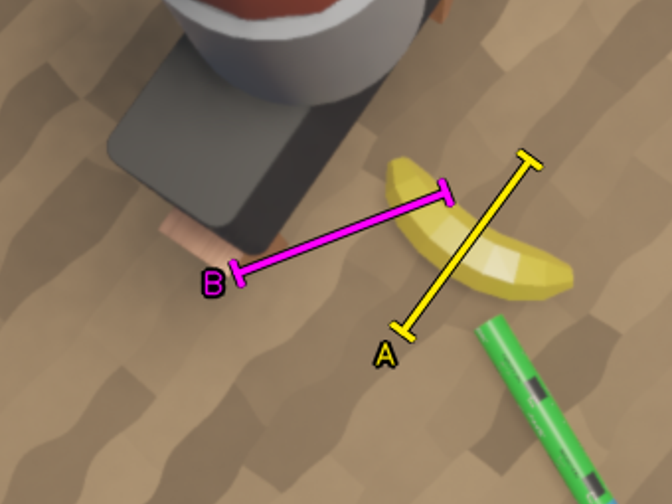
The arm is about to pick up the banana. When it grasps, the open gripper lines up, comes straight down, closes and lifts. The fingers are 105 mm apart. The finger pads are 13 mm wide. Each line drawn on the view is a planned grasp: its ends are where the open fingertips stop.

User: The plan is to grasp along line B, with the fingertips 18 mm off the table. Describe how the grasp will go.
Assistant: It slips out as the fingers close.
